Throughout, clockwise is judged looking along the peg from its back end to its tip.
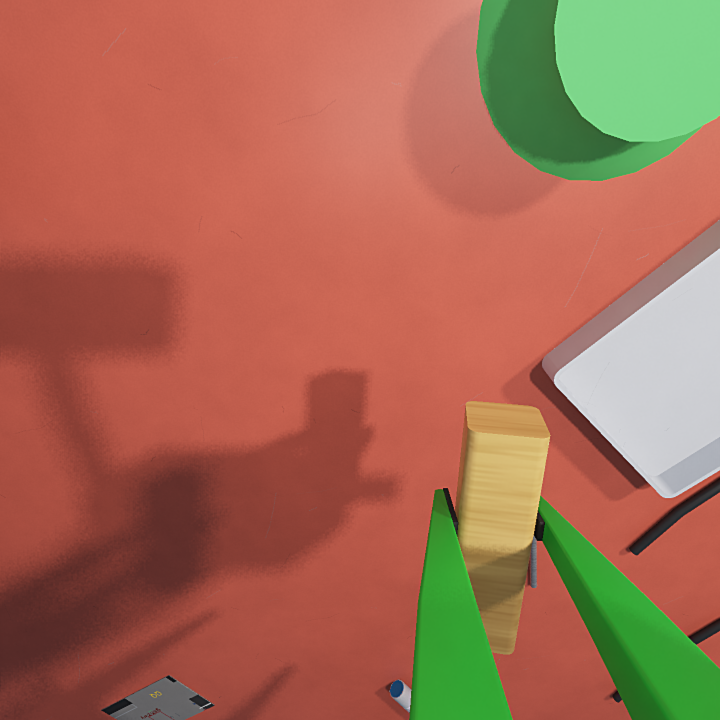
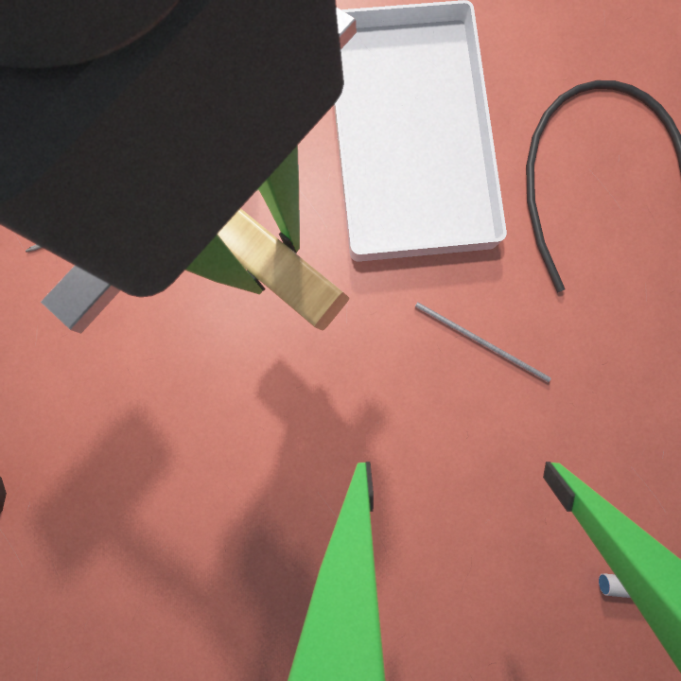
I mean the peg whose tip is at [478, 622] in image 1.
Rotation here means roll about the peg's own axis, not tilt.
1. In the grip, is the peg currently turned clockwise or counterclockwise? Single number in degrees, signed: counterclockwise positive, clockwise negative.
-9.7
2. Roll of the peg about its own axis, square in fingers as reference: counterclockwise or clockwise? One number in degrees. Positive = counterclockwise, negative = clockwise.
-9.7
